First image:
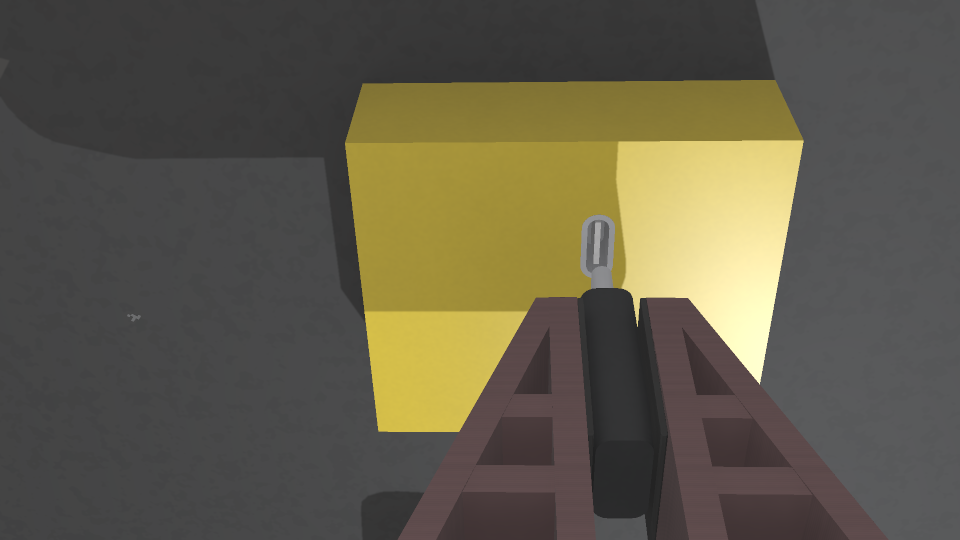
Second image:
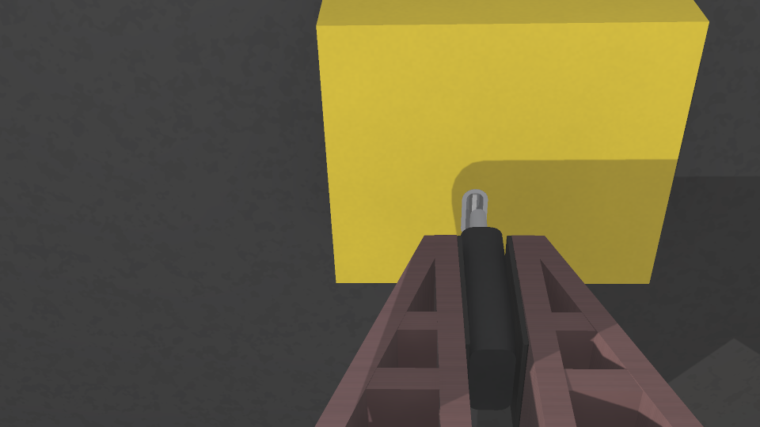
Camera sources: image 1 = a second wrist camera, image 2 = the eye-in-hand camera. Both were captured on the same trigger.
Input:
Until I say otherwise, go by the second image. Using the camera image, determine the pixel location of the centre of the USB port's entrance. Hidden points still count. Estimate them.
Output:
(474, 213)

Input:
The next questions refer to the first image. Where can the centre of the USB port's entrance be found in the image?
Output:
(597, 247)

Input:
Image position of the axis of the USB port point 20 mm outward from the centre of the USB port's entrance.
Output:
(607, 344)

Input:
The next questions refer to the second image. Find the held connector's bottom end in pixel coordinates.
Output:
(477, 229)

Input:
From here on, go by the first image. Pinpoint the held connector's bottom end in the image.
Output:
(600, 291)

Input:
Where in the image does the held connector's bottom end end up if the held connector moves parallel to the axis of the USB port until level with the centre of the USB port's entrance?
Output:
(597, 260)

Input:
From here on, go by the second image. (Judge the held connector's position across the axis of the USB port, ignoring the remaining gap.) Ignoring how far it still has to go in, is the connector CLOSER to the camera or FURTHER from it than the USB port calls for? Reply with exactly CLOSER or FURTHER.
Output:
CLOSER

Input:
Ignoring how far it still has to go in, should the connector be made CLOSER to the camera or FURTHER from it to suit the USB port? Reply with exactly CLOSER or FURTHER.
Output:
FURTHER

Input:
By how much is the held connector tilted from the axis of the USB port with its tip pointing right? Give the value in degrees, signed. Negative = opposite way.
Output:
0

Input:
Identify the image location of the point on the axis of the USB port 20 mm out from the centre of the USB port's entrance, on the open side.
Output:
(482, 293)

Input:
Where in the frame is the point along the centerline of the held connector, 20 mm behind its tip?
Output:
(485, 315)

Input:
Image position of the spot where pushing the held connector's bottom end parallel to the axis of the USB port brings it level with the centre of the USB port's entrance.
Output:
(474, 203)
